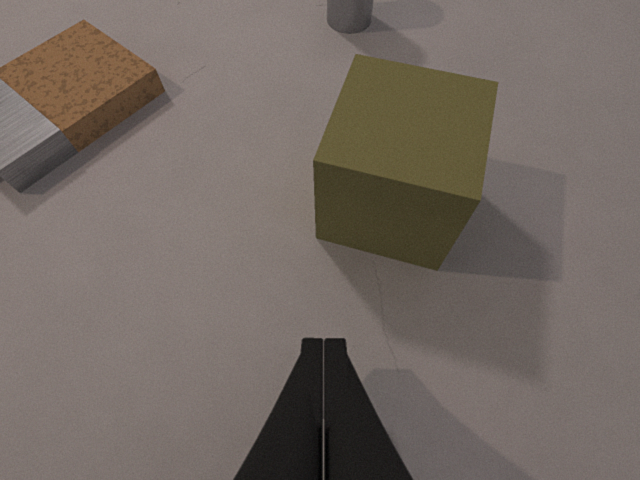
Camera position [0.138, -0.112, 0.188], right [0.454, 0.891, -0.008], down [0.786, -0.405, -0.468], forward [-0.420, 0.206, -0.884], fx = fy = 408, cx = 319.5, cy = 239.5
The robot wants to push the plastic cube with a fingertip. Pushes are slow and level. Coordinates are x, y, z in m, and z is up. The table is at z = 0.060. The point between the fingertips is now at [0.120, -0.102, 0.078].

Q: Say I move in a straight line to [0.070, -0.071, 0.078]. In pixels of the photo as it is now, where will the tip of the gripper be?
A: [339, 185]

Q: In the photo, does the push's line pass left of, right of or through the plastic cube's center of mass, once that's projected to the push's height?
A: Left of it

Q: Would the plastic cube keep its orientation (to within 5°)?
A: No.

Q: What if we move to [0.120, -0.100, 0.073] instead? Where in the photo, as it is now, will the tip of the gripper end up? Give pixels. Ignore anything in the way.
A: [330, 367]

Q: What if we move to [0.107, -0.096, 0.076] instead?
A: [324, 318]
